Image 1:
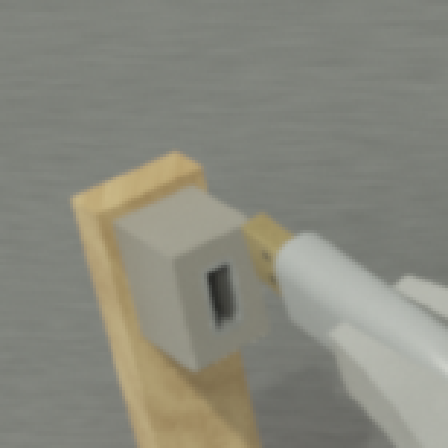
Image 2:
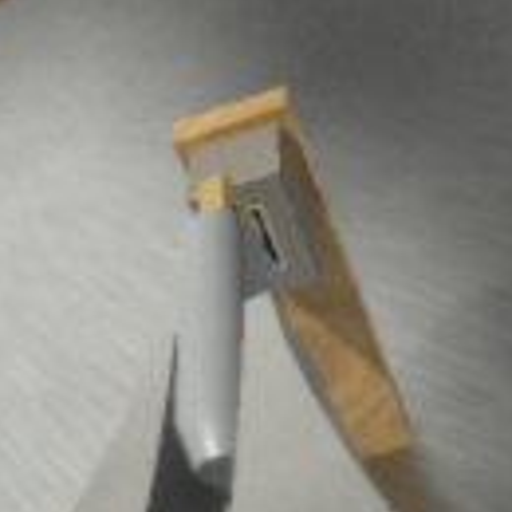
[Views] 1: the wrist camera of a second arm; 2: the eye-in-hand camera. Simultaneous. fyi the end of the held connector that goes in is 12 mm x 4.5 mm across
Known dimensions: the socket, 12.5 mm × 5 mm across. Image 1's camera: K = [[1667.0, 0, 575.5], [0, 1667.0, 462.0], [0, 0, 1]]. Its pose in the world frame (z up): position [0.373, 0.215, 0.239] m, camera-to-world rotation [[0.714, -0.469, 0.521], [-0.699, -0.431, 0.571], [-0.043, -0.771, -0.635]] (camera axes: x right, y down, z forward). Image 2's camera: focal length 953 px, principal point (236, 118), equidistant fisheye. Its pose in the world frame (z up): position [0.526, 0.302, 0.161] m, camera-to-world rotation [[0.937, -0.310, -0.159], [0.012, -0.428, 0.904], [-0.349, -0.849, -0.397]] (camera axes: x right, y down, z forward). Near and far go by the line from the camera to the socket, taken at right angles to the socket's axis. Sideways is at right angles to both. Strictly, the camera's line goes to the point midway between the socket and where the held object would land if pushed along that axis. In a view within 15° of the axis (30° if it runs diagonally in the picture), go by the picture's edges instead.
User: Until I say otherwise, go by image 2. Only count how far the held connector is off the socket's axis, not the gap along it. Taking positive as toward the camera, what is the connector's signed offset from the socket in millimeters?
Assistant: +15.3 mm
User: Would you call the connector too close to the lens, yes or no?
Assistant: Yes
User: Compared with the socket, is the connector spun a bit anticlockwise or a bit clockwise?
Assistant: anticlockwise
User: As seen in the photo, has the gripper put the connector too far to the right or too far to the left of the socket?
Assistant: It has put it too far to the left.
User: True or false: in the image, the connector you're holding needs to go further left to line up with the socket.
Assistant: False
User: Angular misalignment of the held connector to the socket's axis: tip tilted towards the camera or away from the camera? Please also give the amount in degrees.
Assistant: Towards, 6°
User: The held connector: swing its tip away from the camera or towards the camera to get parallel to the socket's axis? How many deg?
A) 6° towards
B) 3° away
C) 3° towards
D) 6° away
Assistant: D
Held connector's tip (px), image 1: (259, 245)
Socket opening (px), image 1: (222, 297)
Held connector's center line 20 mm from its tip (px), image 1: (334, 300)
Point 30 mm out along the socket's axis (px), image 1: (326, 364)
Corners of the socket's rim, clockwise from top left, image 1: (204, 273), (228, 261), (240, 320), (217, 332)
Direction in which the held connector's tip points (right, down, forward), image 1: [-0.70, -0.51, 0.50]
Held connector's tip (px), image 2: (230, 205)
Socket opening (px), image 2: (256, 241)
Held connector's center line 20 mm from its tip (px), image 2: (233, 292)
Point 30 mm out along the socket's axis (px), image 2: (257, 352)
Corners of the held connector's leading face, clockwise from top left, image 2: (197, 183), (223, 171), (262, 226), (236, 237)
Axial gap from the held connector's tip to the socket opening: 13.5 mm
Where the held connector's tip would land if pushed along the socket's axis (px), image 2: (231, 163)
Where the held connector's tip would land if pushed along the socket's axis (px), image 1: (212, 217)
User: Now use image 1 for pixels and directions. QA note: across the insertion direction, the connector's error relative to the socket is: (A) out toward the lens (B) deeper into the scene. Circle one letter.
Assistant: A
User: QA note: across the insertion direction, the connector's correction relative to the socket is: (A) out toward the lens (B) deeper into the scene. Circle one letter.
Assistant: B
